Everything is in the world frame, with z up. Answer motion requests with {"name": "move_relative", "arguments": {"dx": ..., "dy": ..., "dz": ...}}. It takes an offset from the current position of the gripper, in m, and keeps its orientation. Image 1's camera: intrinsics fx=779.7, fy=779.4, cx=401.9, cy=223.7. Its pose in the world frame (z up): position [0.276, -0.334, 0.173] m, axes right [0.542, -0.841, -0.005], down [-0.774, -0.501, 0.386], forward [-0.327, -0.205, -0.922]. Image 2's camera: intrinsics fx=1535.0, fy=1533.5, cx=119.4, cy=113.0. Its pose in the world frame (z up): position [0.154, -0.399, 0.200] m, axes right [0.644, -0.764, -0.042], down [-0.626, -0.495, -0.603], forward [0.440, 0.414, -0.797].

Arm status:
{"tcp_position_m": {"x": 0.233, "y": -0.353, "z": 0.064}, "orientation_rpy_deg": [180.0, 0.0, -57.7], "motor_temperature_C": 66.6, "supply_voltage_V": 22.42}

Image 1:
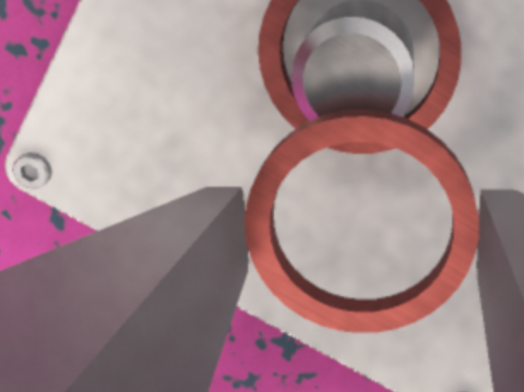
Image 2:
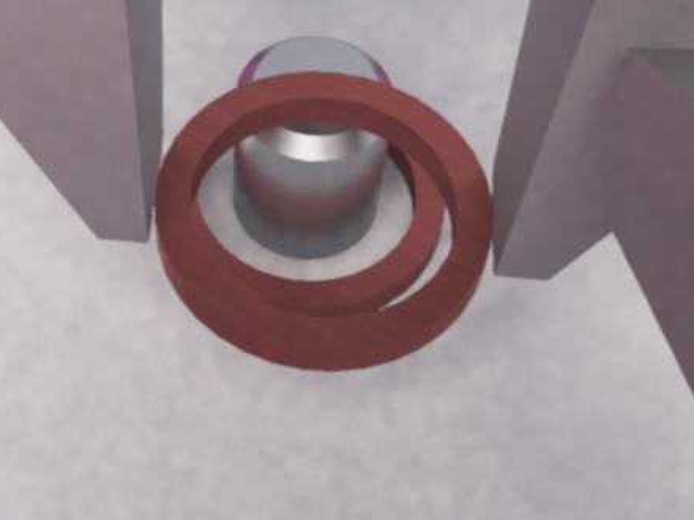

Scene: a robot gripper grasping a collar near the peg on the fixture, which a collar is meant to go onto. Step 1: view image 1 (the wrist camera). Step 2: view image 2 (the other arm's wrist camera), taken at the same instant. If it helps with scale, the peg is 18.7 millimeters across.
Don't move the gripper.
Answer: {"name": "move_relative", "arguments": {"dx": 0.000, "dy": 0.000, "dz": 0.000}}

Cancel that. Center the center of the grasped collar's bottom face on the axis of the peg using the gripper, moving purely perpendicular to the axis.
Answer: {"name": "move_relative", "arguments": {"dx": 0.017, "dy": 0.013, "dz": 0.000}}
